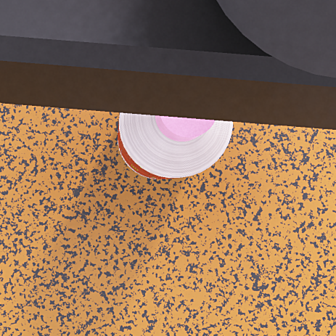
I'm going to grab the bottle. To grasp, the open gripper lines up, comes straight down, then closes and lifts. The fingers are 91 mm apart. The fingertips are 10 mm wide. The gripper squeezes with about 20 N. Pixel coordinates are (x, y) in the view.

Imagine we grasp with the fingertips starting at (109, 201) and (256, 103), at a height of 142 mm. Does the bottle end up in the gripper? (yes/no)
no
